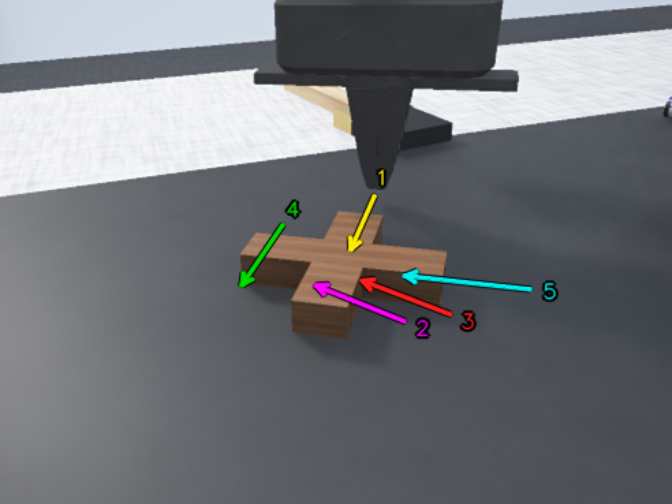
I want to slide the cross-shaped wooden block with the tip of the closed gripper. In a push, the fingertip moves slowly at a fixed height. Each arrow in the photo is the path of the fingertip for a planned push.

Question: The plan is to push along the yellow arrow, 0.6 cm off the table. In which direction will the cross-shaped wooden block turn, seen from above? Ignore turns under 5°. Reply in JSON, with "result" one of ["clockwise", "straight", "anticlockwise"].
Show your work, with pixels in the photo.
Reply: The push goes from (374, 196) to (350, 249).
In the photo, it goes mostly down.
The center of mass is at (342, 267).
The push's line passes through the center of mass.
Pushing down, through the center of mass, slides it with almost no turn.
Answer: {"result": "straight"}
